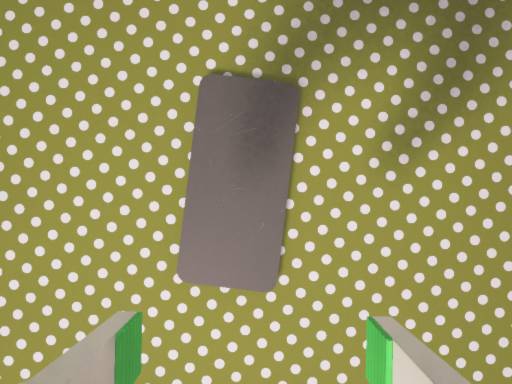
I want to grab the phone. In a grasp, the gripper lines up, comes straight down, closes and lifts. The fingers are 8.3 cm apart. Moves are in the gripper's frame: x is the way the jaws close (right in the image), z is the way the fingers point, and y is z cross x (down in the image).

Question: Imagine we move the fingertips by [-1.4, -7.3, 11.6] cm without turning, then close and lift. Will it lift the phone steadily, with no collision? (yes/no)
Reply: yes
